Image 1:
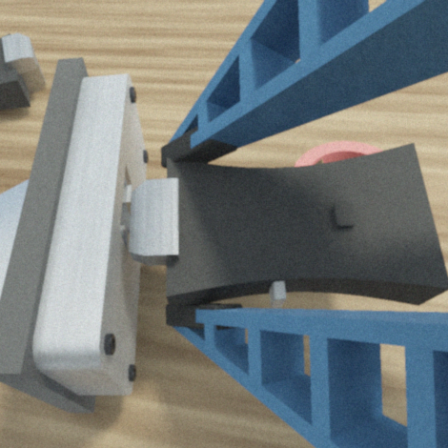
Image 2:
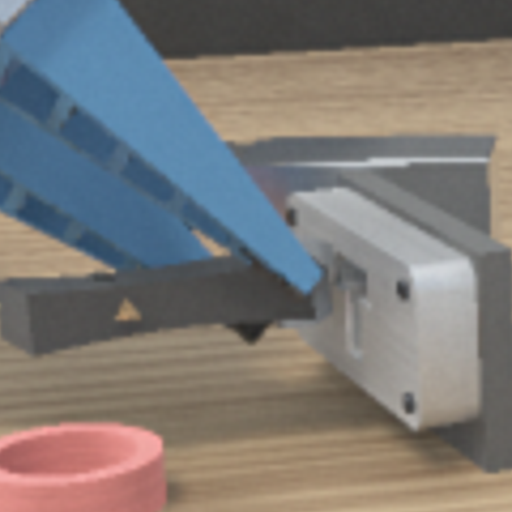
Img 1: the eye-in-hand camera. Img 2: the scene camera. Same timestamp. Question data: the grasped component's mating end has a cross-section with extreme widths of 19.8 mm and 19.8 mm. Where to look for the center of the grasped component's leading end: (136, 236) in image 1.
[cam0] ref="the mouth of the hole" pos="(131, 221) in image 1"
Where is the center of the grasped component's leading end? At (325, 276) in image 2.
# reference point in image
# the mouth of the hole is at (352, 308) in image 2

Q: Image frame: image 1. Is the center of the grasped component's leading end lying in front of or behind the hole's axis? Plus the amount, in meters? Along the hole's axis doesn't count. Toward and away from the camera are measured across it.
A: 0.0098 m in front
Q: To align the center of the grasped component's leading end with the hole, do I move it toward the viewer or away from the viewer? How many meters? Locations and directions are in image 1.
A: 0.0098 m away
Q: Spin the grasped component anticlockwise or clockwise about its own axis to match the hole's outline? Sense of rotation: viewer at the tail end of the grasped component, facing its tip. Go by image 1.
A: clockwise
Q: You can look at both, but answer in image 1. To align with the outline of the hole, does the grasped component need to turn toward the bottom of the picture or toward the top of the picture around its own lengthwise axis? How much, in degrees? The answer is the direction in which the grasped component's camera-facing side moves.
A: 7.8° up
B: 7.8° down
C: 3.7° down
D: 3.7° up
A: A
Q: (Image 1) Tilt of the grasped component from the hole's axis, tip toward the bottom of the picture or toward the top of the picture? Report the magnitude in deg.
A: 0.0°
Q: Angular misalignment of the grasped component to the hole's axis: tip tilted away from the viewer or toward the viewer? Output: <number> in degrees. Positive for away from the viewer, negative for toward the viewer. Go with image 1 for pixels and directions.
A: 0.0
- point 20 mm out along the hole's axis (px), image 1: (202, 218)
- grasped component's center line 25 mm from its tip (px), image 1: (234, 232)
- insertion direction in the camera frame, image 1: [-1.00, 0.03, 0.09]
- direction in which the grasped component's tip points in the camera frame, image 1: [-1.00, 0.03, 0.09]
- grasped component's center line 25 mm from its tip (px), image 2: (214, 291)
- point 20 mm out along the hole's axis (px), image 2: (264, 320)
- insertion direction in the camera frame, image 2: [0.90, -0.13, 0.41]
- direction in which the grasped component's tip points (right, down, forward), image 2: [0.90, -0.13, 0.41]
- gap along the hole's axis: 0.0030 m
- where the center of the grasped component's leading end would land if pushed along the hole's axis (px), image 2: (338, 275)
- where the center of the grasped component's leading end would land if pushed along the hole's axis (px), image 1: (124, 236)
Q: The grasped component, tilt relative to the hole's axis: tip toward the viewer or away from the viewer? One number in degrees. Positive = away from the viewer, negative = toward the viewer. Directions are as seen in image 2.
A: 0.0
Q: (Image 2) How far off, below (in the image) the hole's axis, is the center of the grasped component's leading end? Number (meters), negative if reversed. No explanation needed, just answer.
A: -0.0078
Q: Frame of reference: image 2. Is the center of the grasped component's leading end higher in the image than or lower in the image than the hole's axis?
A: higher
